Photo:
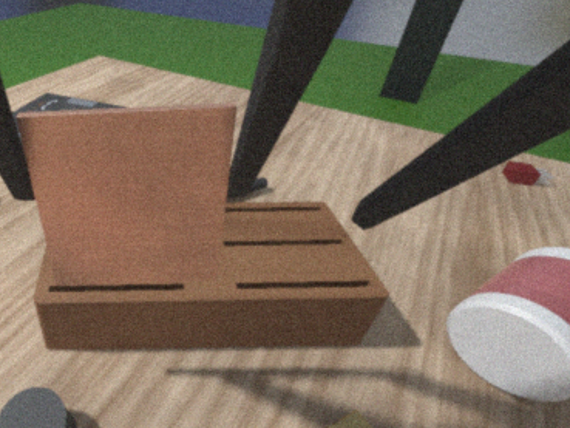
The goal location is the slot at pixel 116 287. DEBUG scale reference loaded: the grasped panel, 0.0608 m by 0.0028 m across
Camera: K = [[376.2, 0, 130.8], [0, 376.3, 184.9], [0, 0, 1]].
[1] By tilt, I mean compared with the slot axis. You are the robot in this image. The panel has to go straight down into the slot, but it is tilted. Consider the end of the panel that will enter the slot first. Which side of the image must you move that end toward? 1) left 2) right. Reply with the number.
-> 1
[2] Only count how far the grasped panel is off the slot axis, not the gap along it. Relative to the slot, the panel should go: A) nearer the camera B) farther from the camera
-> B
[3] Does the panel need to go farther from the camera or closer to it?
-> Farther from the camera, by 16.5 mm.
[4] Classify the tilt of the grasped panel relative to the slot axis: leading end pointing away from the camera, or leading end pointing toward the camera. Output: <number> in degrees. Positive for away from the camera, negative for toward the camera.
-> -1
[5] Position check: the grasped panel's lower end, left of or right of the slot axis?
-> right
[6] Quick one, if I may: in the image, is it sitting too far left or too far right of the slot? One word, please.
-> right
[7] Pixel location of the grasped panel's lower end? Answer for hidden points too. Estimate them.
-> [136, 280]
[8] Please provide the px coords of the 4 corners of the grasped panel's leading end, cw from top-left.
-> [57, 280], [215, 274], [216, 280], [56, 286]
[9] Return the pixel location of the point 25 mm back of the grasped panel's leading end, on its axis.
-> [133, 231]
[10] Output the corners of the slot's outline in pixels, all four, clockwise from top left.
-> [49, 285], [183, 283], [184, 289], [48, 292]
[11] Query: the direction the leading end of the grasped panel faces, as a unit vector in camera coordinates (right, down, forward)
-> [0.05, 0.82, 0.57]
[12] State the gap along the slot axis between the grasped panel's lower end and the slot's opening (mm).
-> 23.7
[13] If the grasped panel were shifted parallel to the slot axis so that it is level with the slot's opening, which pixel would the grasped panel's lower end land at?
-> [136, 318]
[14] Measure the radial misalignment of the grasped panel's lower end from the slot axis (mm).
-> 18.4
